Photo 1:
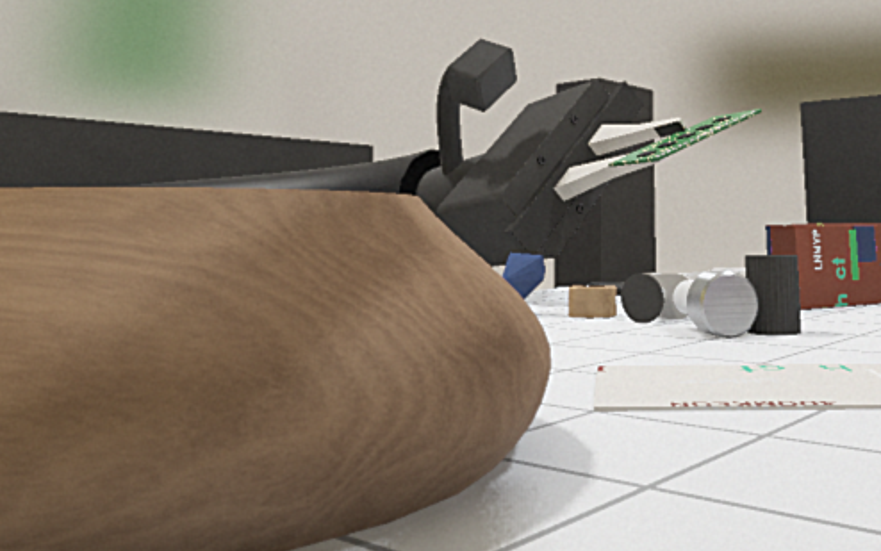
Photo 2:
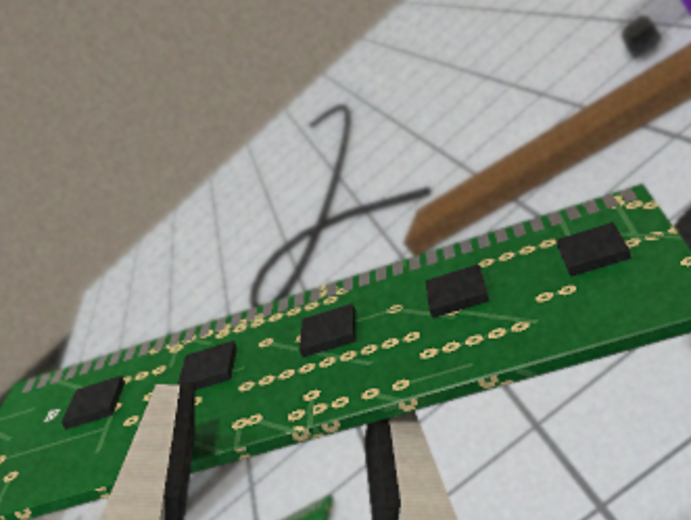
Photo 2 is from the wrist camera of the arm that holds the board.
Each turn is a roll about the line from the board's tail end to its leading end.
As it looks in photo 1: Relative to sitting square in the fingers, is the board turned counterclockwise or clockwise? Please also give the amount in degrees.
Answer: 24° clockwise

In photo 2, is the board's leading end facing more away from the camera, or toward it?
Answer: Away
